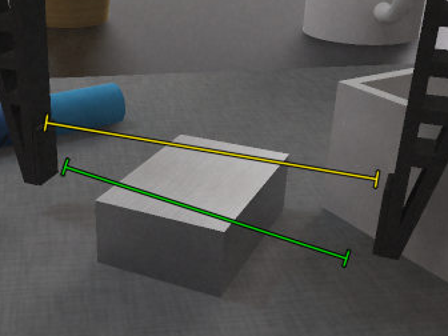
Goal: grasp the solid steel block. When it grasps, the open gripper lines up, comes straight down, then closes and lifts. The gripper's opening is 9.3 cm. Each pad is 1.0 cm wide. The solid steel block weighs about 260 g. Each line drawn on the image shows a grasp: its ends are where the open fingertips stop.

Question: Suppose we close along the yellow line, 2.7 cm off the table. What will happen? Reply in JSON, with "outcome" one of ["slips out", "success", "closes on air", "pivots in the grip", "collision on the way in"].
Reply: {"outcome": "closes on air"}
